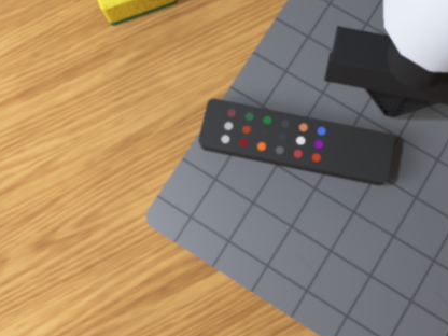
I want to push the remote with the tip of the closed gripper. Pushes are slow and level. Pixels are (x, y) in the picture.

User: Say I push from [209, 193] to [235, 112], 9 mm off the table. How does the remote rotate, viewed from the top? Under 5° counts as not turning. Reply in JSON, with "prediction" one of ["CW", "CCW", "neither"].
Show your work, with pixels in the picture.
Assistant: In the picture, it goes mostly up.
The center of mass is at [296, 142].
The push's line passes left of the center of mass.
Pushing up, left of the center of mass, turns it clockwise.
Answer: {"prediction": "CW"}
